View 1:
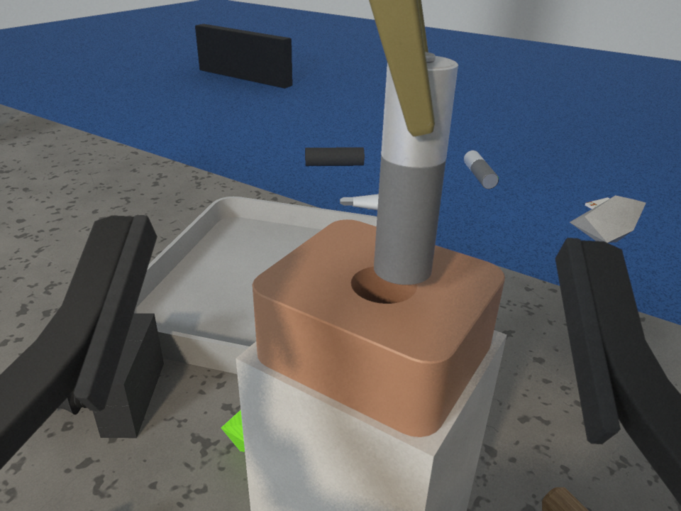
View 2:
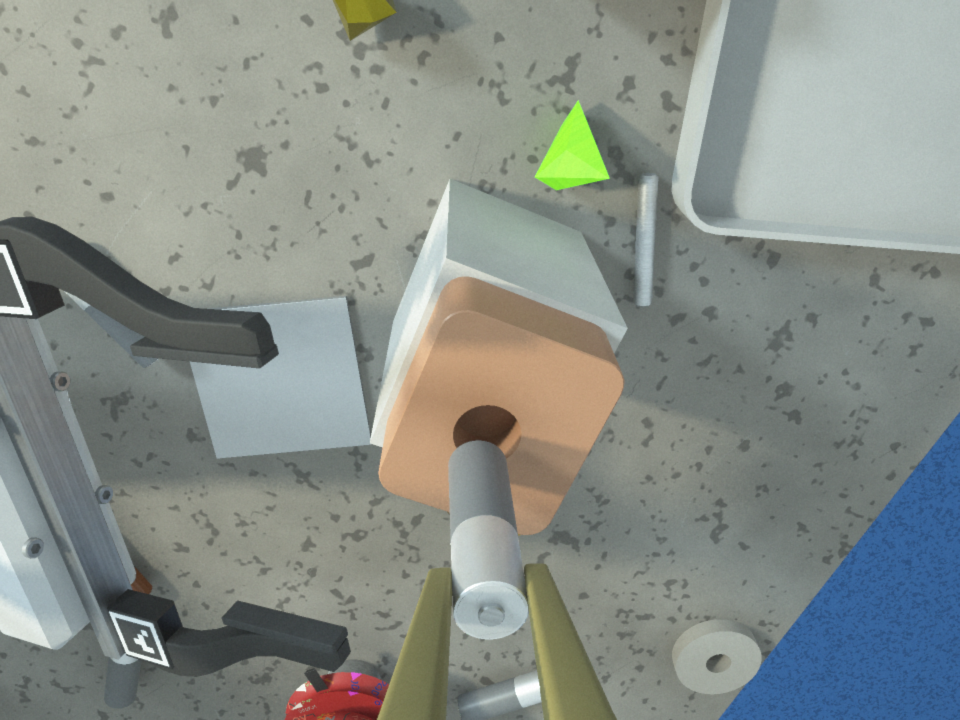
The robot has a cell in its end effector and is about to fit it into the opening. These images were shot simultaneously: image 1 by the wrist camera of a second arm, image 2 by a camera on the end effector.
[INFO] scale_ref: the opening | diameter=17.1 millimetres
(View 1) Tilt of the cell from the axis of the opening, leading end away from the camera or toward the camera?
Toward

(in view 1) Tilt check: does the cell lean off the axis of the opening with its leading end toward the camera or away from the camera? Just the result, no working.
Toward

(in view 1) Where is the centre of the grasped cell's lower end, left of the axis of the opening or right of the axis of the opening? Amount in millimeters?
Right, 4.4 mm

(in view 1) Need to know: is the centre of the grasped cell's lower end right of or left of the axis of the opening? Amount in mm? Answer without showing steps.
Right, 4.4 mm

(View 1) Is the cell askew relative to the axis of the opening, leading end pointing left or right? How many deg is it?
0°

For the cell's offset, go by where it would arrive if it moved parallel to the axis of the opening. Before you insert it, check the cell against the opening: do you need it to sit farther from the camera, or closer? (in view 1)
Farther

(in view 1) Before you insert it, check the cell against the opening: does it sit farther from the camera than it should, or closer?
Closer
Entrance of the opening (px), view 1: (383, 283)
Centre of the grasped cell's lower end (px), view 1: (402, 270)
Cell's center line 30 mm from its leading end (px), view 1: (413, 154)
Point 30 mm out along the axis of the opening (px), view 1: (392, 176)
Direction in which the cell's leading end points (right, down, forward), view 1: [-0.03, 0.87, 0.50]
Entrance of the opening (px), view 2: (487, 435)
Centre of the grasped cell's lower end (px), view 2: (477, 464)
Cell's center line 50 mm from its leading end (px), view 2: (491, 612)
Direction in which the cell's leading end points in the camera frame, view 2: [-0.05, -0.43, 0.90]
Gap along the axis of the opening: 6.4 mm
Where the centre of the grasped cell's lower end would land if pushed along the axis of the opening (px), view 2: (476, 450)
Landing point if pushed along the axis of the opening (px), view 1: (400, 291)

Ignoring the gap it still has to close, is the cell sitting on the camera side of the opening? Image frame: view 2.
No

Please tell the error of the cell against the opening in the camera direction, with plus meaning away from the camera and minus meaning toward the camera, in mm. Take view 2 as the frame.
+4.4 mm

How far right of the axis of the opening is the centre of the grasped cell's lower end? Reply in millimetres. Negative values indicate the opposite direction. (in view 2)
-2.7

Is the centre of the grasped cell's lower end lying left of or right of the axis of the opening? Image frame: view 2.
Left

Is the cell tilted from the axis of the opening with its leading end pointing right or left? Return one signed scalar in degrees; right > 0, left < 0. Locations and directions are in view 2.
-2

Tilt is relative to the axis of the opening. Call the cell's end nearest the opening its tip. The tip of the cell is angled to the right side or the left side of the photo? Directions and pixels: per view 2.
It is angled to the left side.
